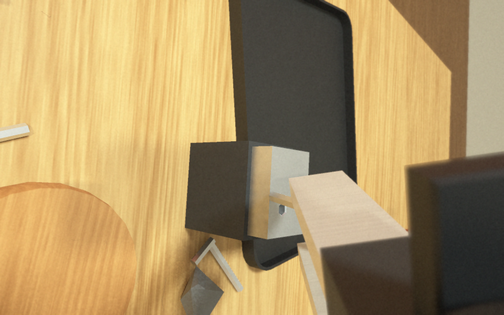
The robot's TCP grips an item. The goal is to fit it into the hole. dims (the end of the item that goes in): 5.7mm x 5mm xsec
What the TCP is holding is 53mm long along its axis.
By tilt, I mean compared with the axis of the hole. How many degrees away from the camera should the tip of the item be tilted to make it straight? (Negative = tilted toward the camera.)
-20.1°
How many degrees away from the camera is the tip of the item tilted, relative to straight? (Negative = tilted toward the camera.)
20.1°
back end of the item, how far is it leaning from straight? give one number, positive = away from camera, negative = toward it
-20.1°
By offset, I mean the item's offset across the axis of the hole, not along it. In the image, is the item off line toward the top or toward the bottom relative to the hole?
Toward the top
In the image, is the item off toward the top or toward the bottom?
Top
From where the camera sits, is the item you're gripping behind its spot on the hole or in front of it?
In front
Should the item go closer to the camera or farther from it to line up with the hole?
Farther
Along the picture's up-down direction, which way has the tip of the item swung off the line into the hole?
Upward
